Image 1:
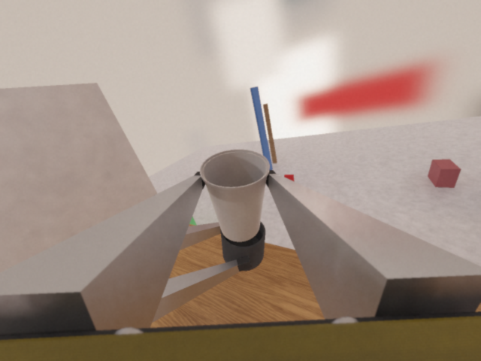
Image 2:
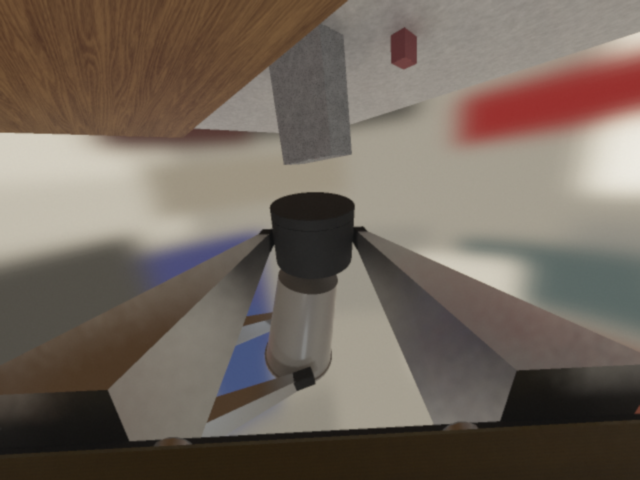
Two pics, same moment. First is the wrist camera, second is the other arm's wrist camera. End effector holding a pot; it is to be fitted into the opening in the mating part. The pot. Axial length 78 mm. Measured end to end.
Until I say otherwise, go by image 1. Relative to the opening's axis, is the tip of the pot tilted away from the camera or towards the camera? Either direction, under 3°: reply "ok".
Away

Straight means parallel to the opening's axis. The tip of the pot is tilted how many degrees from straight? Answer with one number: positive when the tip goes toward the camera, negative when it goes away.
-9°

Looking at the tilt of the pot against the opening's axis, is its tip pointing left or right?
Right

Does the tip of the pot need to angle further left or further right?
Further left

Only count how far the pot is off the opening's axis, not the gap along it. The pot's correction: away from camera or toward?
Away from the camera.

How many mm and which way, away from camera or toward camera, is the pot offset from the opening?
5.5 mm toward the camera.

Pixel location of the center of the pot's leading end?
[240, 224]

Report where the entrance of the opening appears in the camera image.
[243, 229]

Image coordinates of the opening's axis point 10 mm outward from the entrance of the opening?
[243, 223]

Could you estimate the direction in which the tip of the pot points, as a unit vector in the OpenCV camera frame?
[0.06, 0.79, 0.61]

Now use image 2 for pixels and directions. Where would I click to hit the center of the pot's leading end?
[308, 275]

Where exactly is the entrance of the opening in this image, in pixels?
[314, 255]

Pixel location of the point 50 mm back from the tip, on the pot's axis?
[301, 328]

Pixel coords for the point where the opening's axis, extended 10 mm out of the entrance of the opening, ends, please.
[314, 267]

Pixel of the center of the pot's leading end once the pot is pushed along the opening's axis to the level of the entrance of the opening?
[307, 259]

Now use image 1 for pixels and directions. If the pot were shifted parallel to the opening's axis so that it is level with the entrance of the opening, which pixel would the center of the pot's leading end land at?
[240, 233]

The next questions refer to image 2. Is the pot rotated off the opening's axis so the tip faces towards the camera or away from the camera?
Away
